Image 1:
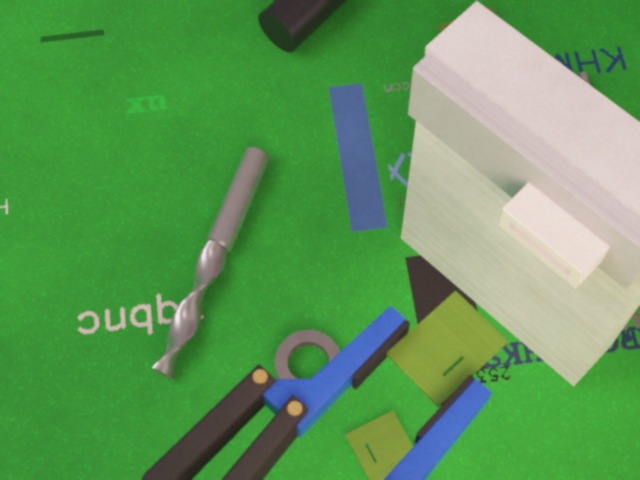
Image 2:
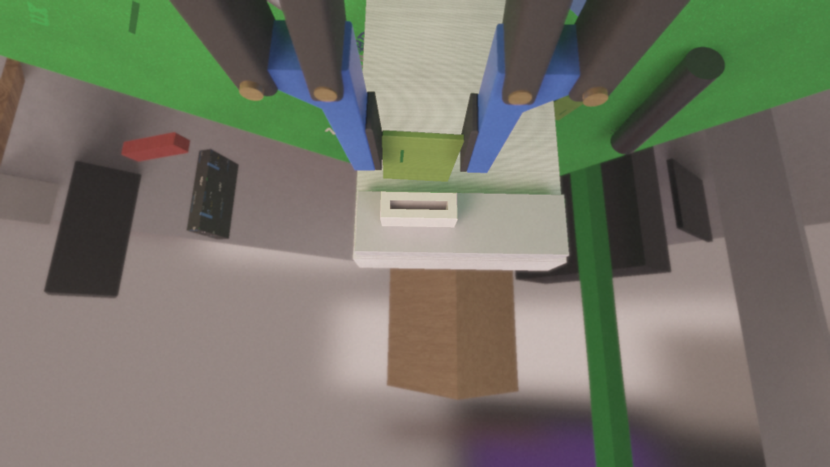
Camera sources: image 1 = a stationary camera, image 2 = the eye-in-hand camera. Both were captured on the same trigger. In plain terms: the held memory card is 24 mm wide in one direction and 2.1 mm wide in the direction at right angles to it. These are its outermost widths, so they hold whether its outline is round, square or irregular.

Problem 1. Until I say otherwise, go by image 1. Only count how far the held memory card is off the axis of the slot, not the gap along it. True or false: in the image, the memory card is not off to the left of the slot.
True

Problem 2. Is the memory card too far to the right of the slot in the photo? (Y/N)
Y

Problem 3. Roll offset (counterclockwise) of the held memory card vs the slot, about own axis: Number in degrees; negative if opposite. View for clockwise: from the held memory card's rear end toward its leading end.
-1

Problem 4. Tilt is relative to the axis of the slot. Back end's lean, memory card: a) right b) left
b

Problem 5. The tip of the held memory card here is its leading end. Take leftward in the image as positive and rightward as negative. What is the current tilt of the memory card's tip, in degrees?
-3°
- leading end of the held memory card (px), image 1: (481, 316)
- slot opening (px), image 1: (539, 248)
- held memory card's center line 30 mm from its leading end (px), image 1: (416, 376)
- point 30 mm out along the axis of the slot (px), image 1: (480, 308)
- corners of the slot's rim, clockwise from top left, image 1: (510, 221), (570, 271), (568, 276), (508, 227)
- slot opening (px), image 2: (419, 205)
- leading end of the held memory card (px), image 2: (415, 177)
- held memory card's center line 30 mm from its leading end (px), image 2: (422, 138)
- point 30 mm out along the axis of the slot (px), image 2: (421, 180)
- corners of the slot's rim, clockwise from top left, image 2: (390, 200), (448, 201), (448, 210), (389, 209)
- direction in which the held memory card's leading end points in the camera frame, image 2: [-0.07, 0.25, 0.97]
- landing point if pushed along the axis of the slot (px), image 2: (414, 204)
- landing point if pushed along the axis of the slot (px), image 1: (543, 252)

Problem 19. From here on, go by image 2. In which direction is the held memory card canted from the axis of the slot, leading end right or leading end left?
left

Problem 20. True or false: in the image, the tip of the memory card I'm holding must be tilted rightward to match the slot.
True
